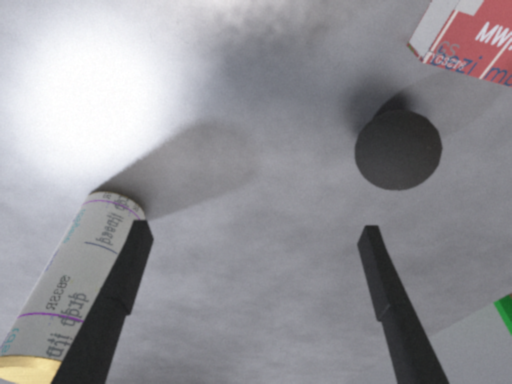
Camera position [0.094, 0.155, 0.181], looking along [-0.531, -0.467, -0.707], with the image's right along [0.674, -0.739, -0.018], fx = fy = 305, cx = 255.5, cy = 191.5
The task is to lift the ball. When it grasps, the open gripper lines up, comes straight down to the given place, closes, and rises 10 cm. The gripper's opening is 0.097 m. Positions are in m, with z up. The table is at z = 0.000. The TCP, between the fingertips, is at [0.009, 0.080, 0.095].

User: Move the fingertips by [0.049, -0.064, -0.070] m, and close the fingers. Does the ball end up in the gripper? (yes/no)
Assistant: yes
